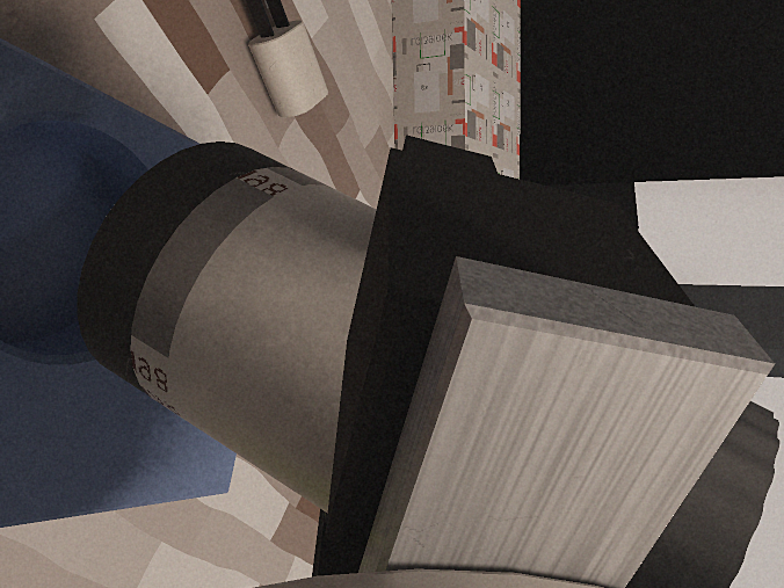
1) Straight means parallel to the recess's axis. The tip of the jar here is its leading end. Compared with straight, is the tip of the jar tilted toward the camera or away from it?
The tip is tilted 7° toward the camera.
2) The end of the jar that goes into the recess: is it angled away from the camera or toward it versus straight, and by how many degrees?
Toward the camera, 7°
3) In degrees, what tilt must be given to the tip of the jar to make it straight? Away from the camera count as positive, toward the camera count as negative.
+7°
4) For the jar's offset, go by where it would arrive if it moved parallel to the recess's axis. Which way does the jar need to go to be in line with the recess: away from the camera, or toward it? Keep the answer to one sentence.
It needs to go away from the camera.
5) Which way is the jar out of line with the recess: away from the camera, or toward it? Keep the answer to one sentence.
It is out of line toward the camera.
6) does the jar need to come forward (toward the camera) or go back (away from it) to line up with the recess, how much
back, 1.2 mm
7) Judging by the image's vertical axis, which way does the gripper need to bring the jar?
Up
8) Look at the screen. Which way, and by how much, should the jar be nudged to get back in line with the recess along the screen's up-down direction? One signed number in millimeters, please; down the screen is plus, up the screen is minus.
-1.0 mm
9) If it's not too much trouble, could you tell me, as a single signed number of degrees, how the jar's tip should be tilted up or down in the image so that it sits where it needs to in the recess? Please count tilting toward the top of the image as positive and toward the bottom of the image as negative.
-19°
